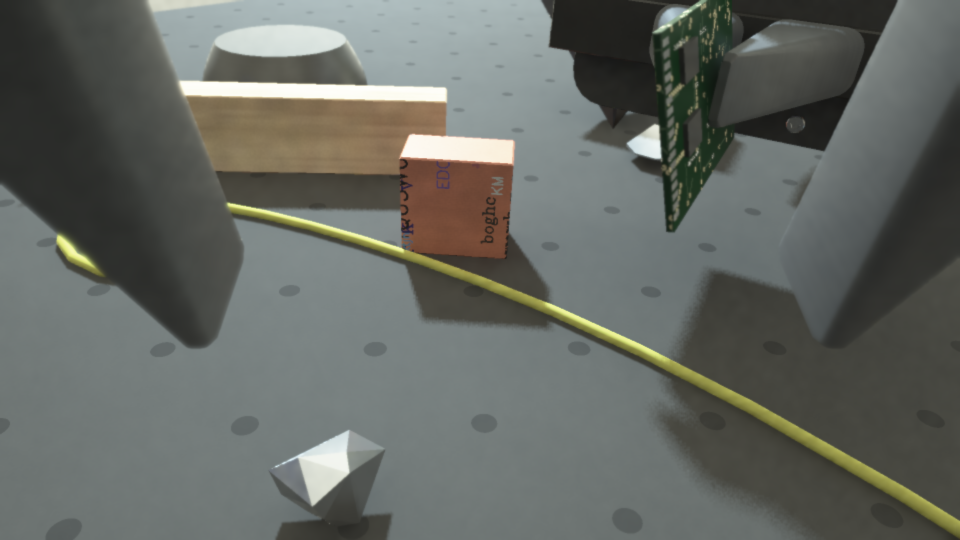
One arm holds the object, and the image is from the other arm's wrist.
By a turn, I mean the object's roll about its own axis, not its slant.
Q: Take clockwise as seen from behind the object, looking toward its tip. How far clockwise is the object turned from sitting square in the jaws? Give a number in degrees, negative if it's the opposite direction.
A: 14

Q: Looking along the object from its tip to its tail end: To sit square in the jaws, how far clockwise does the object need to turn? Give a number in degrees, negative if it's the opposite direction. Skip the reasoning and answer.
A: 14

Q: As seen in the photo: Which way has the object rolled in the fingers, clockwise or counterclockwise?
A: Counterclockwise
